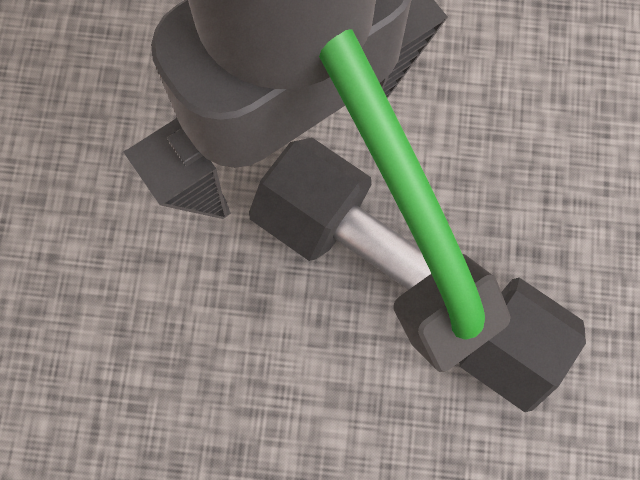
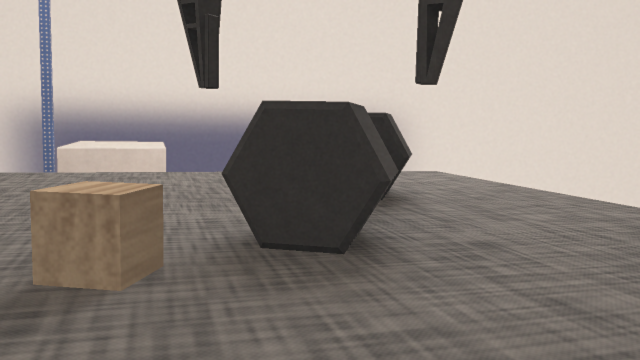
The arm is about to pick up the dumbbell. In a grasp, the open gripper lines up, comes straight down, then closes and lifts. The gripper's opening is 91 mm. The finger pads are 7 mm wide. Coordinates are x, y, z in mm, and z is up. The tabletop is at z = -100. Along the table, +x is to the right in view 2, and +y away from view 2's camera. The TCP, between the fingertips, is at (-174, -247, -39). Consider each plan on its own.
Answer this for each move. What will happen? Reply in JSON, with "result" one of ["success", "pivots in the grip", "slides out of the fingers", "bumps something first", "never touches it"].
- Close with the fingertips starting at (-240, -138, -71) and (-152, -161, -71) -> {"result": "bumps something first"}
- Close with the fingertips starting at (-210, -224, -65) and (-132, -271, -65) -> {"result": "slides out of the fingers"}
